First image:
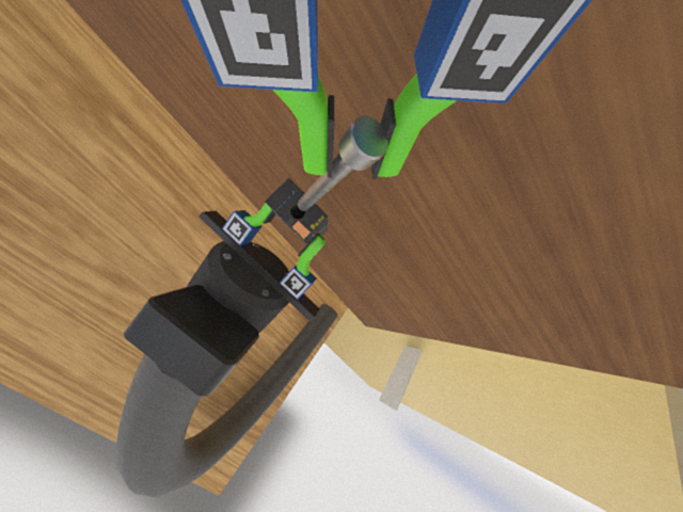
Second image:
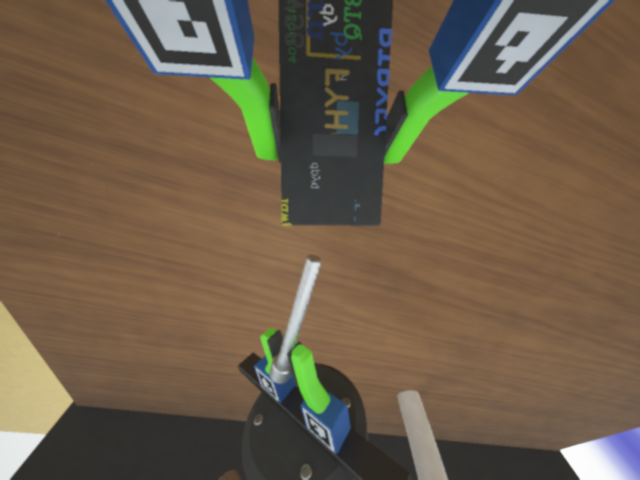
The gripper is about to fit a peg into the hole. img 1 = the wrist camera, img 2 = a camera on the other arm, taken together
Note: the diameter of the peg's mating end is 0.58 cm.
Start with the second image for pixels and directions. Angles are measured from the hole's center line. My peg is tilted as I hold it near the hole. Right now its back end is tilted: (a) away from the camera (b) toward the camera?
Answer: a

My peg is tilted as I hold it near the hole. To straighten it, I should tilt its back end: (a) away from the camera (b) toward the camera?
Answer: b

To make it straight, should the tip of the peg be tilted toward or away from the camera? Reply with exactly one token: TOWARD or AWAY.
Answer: AWAY

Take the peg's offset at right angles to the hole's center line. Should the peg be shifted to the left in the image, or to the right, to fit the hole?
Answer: It should be shifted to the right.

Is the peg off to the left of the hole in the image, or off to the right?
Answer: It's off to the left.

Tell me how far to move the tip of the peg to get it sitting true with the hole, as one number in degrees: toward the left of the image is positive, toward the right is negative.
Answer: 15°

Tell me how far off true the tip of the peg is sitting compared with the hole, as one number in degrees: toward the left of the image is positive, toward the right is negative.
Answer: -15°

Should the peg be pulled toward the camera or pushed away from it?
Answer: pulled

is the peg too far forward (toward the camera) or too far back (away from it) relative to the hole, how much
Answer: too far back, 3 mm
